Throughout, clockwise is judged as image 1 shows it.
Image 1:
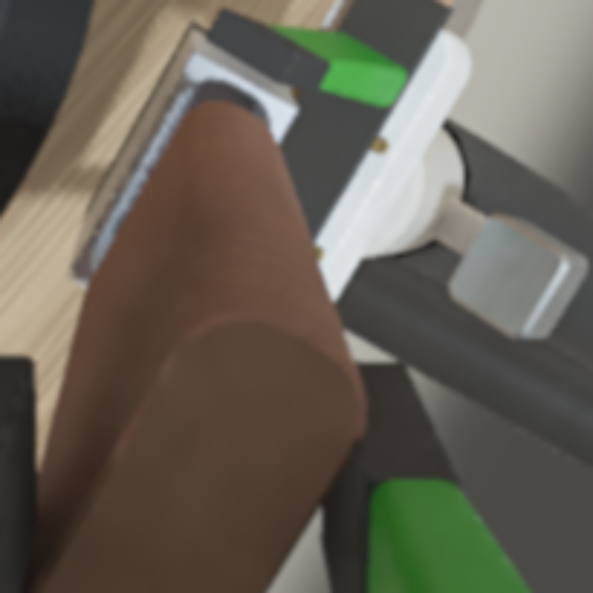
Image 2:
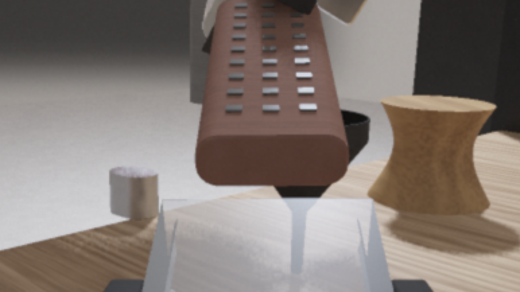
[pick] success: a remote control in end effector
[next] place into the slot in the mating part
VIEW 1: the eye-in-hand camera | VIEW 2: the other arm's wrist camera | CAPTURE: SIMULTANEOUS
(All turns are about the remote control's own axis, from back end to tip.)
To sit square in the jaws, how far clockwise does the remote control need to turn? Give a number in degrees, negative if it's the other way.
-29
